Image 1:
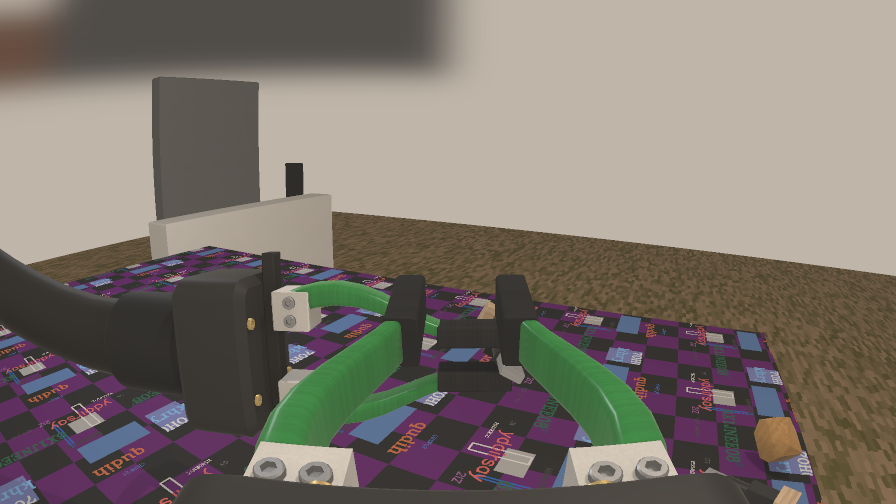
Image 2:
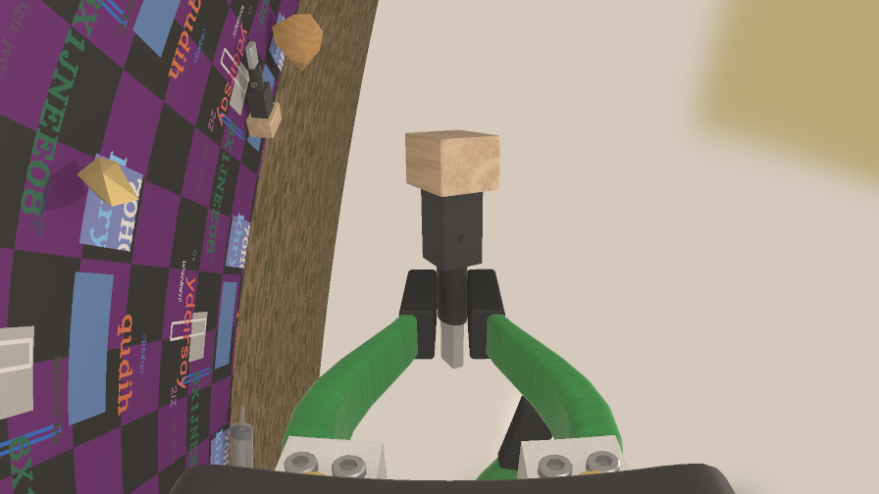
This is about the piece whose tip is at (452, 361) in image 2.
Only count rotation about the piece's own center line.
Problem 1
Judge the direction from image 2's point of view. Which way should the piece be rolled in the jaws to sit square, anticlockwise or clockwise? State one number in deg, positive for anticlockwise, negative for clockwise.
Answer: -30
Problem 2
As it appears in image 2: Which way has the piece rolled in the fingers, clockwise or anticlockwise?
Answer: anticlockwise
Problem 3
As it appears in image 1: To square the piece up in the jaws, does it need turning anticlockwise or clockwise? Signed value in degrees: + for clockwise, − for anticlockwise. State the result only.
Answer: -30
